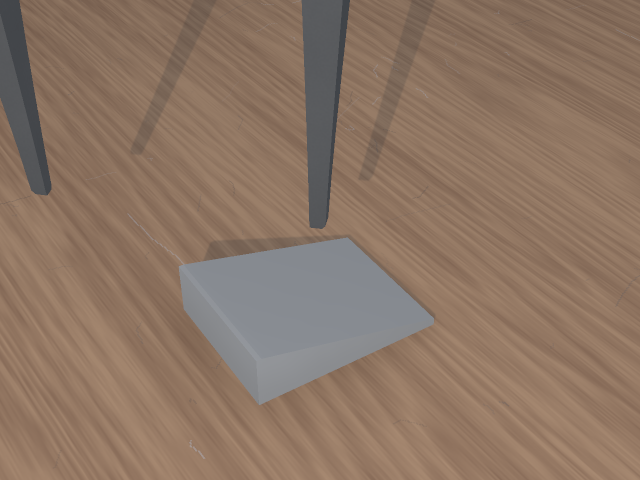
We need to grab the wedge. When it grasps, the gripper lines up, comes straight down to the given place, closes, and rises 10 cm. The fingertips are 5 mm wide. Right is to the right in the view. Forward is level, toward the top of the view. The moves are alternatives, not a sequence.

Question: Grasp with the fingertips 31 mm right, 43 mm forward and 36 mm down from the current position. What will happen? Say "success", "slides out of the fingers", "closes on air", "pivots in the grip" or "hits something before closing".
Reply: closes on air

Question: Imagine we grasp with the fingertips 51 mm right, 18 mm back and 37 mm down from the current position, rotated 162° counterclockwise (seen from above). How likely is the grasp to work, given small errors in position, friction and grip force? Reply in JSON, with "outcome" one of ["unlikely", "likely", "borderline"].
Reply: {"outcome": "unlikely"}

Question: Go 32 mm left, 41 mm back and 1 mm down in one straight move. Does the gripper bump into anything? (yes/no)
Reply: no
